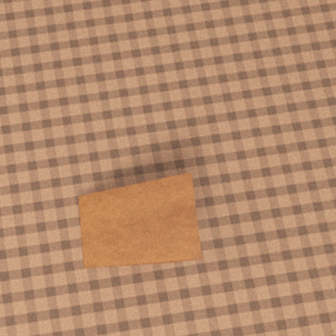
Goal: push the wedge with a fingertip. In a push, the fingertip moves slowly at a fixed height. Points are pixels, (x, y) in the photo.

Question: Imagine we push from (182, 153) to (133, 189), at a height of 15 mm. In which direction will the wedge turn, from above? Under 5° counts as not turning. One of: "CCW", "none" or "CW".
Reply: CCW
